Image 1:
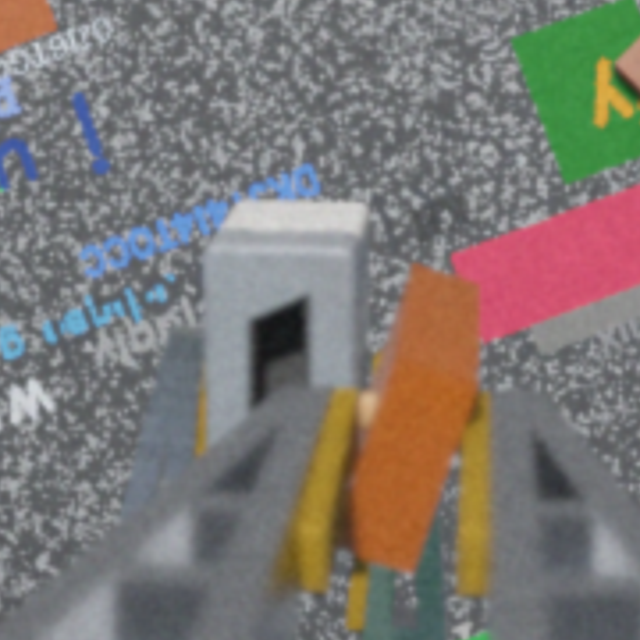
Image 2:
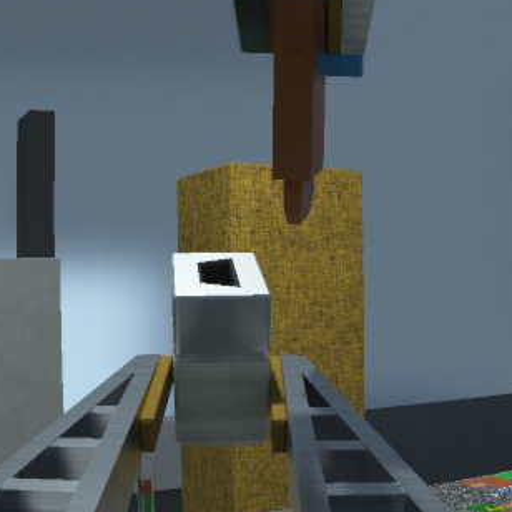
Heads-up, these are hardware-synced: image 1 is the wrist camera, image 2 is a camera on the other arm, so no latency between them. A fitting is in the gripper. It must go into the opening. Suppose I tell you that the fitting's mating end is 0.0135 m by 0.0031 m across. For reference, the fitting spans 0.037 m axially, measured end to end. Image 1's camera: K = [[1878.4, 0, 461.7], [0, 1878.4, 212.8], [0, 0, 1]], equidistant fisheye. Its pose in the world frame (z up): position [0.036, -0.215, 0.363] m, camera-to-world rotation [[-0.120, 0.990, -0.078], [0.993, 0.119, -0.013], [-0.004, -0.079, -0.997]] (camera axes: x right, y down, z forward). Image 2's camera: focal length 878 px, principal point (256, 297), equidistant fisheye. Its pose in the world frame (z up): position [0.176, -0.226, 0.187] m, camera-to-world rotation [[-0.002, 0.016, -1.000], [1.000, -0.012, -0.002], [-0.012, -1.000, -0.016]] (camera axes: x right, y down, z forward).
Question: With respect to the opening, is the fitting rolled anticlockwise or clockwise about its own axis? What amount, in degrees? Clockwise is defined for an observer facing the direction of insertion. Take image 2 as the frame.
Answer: 17 degrees clockwise
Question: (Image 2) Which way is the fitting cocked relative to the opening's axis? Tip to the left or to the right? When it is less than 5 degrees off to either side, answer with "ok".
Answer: ok
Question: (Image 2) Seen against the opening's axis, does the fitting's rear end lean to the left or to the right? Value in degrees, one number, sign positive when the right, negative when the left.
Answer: 0
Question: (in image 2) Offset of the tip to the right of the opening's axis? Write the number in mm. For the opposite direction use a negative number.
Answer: 13
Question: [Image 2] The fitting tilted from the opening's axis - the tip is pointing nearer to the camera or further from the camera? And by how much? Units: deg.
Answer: 0 degrees
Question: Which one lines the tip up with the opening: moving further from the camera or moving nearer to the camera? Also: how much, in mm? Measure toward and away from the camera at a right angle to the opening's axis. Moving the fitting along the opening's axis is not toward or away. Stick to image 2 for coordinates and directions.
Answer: 9 mm nearer
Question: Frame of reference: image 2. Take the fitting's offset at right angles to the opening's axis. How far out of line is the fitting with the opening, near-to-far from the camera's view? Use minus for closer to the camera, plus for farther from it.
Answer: +9 mm
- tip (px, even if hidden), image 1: (422, 330)
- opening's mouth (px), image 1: (279, 384)
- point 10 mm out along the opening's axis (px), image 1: (266, 416)
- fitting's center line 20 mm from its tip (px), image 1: (413, 396)
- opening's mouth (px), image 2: (217, 272)
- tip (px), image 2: (298, 219)
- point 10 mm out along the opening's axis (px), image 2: (217, 208)
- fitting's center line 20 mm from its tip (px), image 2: (300, 96)
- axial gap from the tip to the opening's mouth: 7 mm
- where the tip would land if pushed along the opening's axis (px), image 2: (297, 259)
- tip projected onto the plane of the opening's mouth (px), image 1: (424, 312)
